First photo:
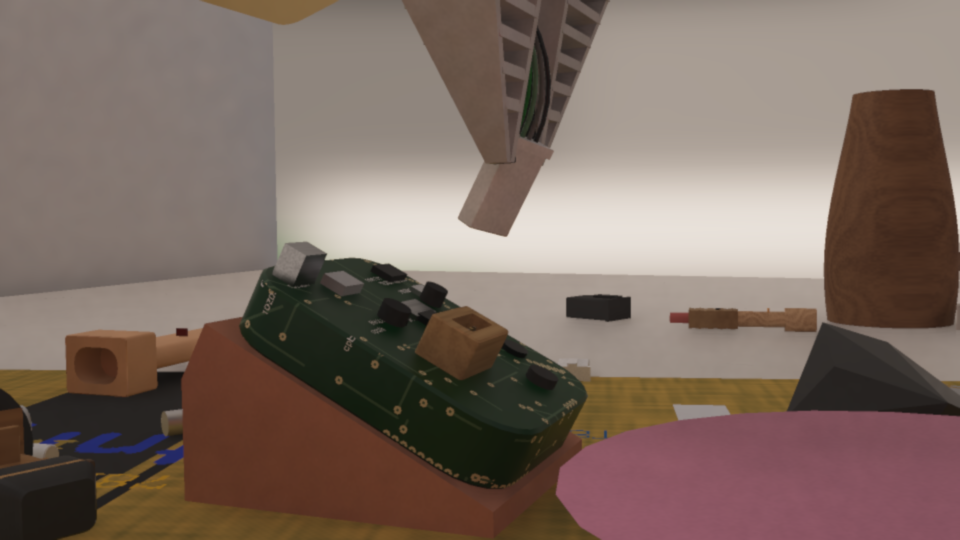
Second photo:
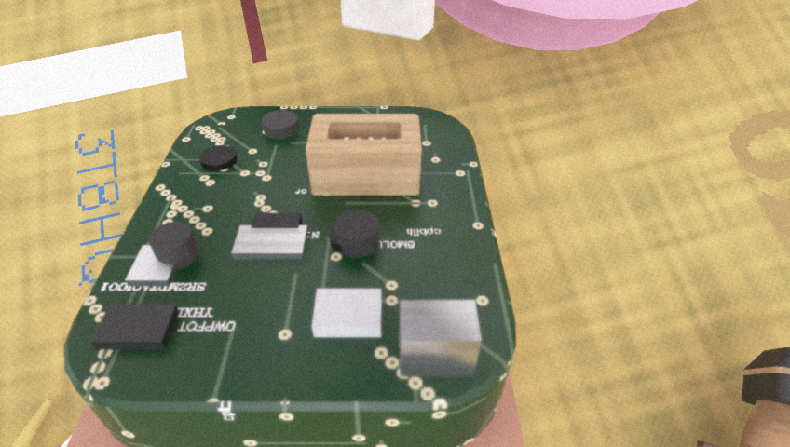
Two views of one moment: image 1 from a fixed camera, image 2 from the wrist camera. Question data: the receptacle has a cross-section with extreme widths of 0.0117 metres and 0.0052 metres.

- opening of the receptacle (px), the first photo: (472,322)
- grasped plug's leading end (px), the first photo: (482,228)
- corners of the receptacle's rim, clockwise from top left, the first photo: (450,319), (472,313), (493,325), (472,331)
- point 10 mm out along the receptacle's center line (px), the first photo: (493,279)
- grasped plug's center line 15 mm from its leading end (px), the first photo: (515,159)
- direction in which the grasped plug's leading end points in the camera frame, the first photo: [-0.42, 0.88, 0.22]
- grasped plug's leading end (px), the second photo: (387,27)
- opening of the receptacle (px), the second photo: (364,130)
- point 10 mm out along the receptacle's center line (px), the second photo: (362,71)
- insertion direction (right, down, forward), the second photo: [0.00, 0.74, 0.67]
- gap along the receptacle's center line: 19 mm
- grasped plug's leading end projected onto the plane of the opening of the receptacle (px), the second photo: (387,149)
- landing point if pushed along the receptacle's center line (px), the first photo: (442,310)
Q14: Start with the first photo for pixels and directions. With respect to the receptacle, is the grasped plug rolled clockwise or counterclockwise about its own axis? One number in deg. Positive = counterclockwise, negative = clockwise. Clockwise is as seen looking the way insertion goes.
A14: -25
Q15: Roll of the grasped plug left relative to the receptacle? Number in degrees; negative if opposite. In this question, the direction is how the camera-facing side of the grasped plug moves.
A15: 25
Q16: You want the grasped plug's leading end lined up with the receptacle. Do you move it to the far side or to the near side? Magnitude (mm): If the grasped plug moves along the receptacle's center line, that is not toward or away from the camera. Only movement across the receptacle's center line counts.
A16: far side, 2 mm
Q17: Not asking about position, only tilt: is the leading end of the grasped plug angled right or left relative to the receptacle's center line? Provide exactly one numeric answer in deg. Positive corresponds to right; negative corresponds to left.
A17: 0
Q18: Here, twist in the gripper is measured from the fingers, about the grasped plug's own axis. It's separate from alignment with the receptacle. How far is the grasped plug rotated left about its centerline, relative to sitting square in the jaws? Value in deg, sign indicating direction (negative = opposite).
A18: 25
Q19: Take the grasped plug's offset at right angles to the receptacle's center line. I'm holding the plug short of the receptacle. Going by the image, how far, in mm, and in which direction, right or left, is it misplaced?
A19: 6 mm, left
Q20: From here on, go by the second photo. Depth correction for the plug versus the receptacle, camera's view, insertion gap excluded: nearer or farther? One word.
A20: farther
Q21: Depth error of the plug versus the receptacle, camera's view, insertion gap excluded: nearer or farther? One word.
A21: nearer
